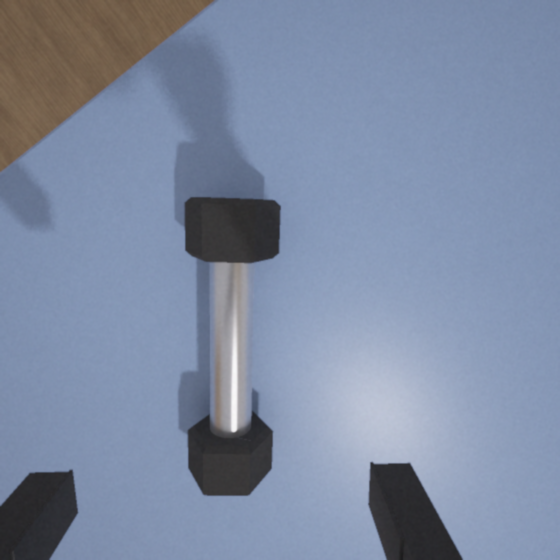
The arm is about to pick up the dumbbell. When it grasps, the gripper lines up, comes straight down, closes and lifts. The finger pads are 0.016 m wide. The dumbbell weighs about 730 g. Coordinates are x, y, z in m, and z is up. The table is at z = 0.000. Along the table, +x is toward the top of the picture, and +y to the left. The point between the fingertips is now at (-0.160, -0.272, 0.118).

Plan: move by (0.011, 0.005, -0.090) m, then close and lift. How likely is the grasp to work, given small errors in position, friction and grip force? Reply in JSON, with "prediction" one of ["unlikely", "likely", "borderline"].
{"prediction": "borderline"}
